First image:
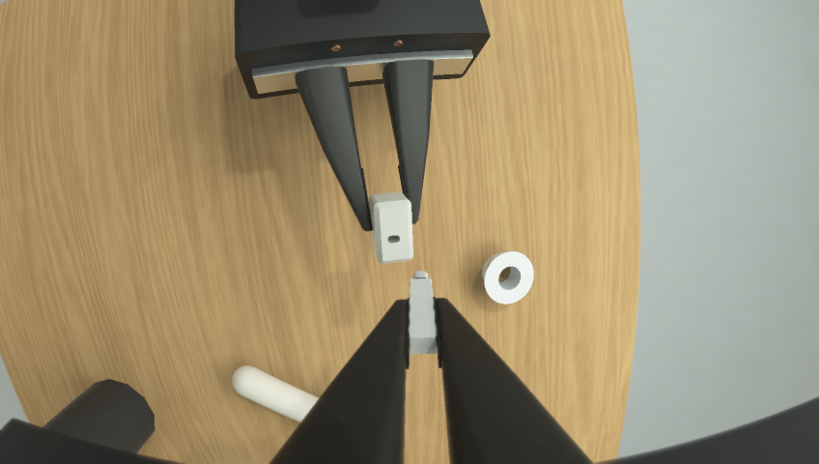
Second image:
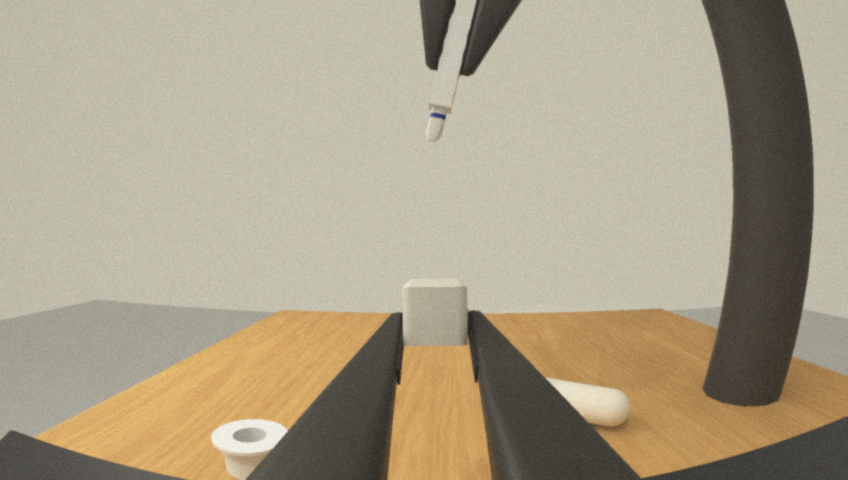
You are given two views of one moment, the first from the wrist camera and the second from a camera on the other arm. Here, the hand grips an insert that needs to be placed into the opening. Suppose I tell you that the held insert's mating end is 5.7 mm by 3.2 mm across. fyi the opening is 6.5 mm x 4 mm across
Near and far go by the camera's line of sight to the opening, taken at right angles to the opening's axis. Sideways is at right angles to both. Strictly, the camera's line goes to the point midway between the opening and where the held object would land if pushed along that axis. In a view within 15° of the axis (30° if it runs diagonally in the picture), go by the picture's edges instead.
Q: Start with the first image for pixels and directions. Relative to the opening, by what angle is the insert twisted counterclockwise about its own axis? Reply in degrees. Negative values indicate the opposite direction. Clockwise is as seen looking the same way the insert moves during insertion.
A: 0
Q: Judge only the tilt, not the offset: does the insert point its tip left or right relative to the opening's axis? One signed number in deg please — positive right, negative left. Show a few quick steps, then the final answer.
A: Tip at (420, 272)
50 mm back along its center line: (422, 340)
If it were straight, that would be at (461, 337)
The difference has a component of 34.6 px left
At about 3.34 px/mm, that's 34.6 / 3.34 = 10.4 mm
Its tail end leans asin(10.4 / 50) = 12° that way, so its tip points right
=> 12
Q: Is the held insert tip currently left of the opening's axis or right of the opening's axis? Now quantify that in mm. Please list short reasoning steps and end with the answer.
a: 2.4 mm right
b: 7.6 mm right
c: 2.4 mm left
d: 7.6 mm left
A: Tip at (420, 272), opening at (393, 239)
Gap along the axis ≈ 48.4 mm
Pushed straight in, it lands at (396, 234)
Its miss has a component of 4.7 px right
Scale that way ≈ 1.97 px/mm
Offset = 4.7 / 1.97 = 2.4 mm
=> a
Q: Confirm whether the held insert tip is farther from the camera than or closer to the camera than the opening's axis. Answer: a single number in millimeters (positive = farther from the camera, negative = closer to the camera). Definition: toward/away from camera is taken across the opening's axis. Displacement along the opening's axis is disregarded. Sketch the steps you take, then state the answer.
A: The first image: tip at (420, 272), opening at (393, 239)
The second image: tip at (432, 140), opening at (438, 280)
Let g be the gap along the axis, d the offset away from the first image's camera, and s the offset to the right in the first image
s ≈ 2.4 mm
In the first image it looks 17.0 mm out along the axis: 0.38 g + 0.93 d - 0.01 s = 17.0
In the second image it looks 48.4 mm out along the axis: 1.0 g - 0.03 d + 0.01 s = 48.4
Solving: g = 48.3 mm, d = -1.4 mm
=> -1.4
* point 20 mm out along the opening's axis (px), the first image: (402, 253)
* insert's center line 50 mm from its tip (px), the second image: (460, 24)
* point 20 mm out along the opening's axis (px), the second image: (438, 221)
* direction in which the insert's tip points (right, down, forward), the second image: [-0.23, 0.97, -0.10]
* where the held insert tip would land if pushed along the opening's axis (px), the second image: (433, 280)
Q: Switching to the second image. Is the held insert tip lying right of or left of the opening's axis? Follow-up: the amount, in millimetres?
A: left, 1.6 mm
